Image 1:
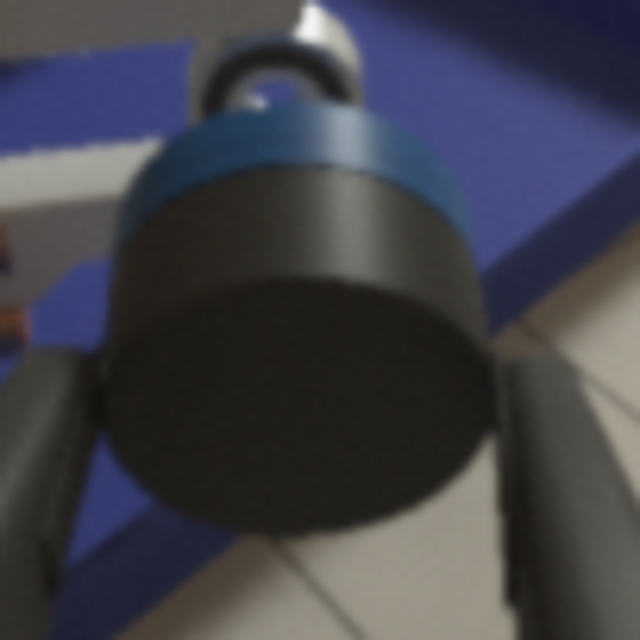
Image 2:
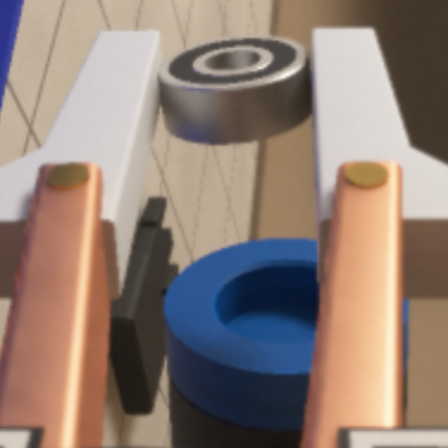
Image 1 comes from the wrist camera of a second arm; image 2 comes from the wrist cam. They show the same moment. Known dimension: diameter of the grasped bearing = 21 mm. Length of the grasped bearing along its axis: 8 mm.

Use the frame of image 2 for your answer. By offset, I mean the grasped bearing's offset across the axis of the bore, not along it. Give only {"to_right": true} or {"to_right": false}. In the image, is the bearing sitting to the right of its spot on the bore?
{"to_right": false}

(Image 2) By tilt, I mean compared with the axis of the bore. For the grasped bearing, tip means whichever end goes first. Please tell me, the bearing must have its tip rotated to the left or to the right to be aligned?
To the left.

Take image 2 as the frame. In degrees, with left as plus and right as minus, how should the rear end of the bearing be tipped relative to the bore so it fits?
-5.0°

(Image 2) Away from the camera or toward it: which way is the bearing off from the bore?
toward

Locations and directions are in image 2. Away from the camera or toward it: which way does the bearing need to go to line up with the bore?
away

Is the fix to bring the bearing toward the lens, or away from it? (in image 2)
Away from the lens, 1.2 mm.
